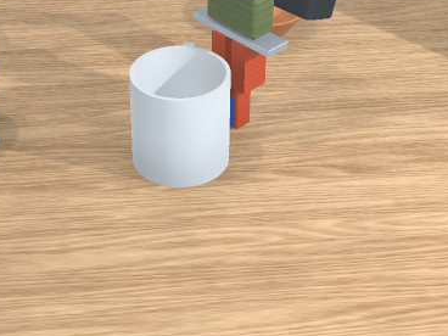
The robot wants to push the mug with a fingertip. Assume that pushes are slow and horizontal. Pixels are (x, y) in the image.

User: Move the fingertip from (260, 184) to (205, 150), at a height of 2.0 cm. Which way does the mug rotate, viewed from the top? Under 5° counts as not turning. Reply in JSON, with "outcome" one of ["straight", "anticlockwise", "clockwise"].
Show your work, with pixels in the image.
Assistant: In the image, it goes mostly left.
The center of mass is at (181, 118). Projected to the push's height, it's at (181, 134).
The push's line passes through the center of mass.
Pushing left, through the center of mass, slides it with almost no turn.
Answer: {"outcome": "straight"}
